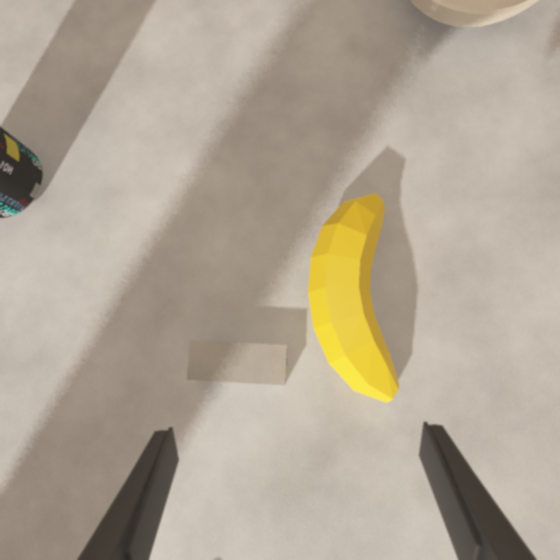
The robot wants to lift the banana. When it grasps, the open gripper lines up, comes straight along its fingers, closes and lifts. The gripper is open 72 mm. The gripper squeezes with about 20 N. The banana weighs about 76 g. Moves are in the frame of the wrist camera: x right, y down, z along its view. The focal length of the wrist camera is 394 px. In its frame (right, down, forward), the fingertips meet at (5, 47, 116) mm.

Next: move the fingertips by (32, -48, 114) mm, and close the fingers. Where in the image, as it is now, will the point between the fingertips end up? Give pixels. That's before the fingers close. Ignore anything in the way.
(344, 279)

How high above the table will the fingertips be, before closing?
13 mm

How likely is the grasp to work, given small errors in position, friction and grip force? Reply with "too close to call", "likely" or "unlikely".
likely

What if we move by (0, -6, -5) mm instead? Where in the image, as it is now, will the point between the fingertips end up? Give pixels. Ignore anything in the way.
(298, 427)

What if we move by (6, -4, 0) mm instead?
(316, 427)

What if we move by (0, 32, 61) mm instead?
(291, 456)

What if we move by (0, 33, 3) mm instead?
(296, 546)
